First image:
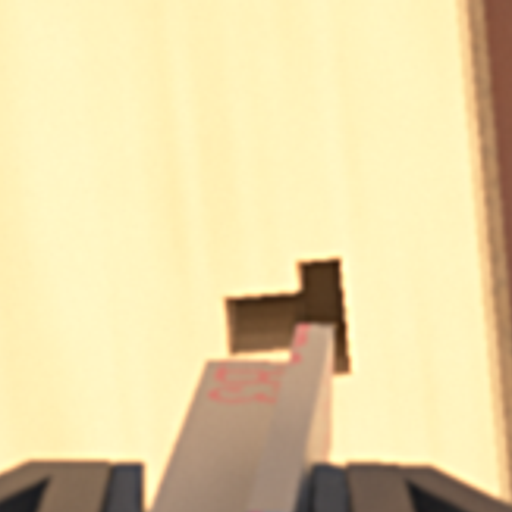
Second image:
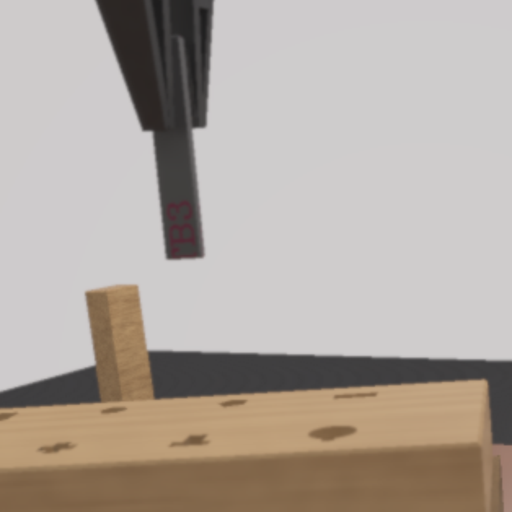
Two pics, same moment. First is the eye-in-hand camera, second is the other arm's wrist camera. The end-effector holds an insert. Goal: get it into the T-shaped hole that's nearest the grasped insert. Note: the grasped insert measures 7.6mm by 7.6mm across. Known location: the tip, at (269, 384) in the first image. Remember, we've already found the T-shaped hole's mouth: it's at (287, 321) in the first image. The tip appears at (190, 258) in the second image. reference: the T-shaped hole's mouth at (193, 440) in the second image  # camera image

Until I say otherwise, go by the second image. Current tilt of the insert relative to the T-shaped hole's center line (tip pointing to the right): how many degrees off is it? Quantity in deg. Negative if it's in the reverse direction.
-1.4

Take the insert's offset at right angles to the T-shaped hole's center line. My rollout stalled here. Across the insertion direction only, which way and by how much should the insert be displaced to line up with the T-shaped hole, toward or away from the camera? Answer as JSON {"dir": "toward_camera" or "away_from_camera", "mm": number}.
{"dir": "away_from_camera", "mm": 1}

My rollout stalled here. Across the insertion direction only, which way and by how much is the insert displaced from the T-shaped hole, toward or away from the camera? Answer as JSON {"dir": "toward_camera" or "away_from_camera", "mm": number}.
{"dir": "toward_camera", "mm": 1}

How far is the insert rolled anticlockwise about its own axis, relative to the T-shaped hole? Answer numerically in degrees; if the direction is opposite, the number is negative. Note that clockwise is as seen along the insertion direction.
-6.0

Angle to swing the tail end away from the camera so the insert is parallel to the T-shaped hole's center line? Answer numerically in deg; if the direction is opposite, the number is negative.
-2.2

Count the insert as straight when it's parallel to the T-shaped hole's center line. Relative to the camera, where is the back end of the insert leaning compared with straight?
Away from the camera

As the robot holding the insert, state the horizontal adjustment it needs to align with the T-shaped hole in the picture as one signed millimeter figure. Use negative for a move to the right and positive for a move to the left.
+4 mm

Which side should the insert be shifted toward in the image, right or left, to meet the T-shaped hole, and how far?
Left, 4 mm
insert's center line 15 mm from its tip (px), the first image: (252, 444)
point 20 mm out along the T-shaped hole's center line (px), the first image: (283, 386)
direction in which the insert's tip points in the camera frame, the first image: [0.07, -0.12, 0.99]
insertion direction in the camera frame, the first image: [0.03, -0.13, 0.99]
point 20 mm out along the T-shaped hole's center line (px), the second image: (181, 349)
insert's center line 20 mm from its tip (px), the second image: (180, 160)
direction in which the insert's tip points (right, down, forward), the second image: [0.06, 0.98, 0.17]
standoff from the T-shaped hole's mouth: 39 mm
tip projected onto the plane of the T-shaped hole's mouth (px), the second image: (213, 438)
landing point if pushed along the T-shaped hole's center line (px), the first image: (279, 259)
